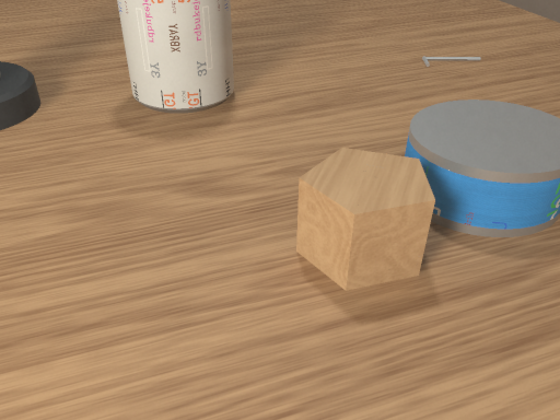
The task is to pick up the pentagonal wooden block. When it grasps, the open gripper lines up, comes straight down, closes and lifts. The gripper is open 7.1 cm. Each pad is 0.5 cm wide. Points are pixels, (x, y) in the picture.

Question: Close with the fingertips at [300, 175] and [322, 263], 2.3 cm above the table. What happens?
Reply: It slips out as the fingers close.
